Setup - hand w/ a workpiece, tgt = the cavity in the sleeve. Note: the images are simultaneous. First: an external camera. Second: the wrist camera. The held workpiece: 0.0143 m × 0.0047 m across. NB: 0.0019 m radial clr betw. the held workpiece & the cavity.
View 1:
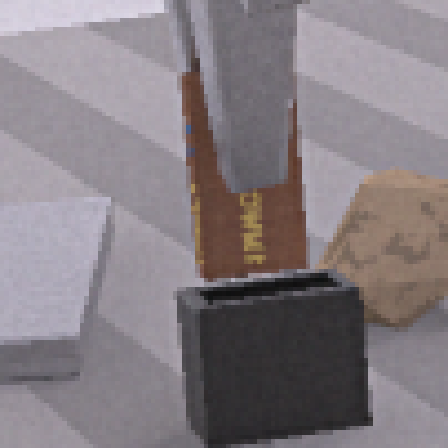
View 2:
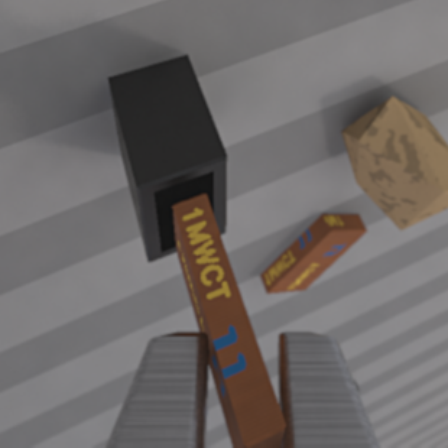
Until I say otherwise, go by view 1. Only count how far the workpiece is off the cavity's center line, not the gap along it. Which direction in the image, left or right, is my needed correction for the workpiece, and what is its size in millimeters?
Right, 2 mm
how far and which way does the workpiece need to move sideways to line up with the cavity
2 mm right
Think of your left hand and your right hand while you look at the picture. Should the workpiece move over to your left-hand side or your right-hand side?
It should move over to the right-hand side.
